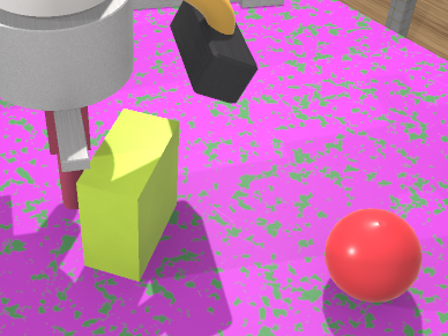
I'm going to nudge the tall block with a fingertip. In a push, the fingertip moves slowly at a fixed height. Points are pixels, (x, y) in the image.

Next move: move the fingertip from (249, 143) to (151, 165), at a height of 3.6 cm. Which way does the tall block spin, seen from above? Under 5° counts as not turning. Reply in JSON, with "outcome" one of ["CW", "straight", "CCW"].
{"outcome": "CCW"}
